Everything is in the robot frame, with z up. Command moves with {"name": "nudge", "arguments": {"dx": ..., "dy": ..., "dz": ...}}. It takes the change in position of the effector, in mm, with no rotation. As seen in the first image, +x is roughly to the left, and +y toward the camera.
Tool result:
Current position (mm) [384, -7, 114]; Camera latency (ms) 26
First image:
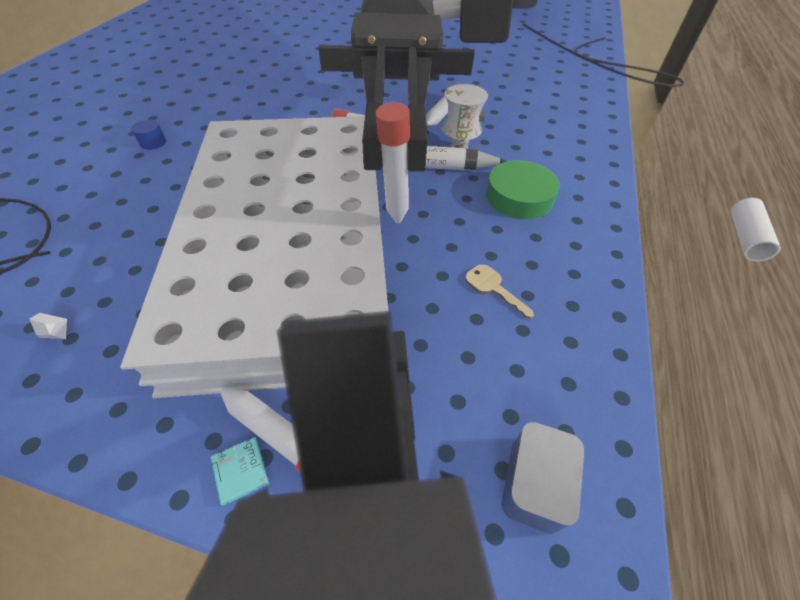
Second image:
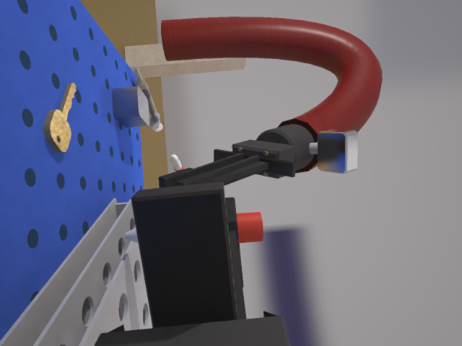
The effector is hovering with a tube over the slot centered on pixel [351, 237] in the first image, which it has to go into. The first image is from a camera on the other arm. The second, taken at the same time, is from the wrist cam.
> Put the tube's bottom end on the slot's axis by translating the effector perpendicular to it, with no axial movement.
{"name": "nudge", "arguments": {"dx": 29, "dy": 11, "dz": 0}}
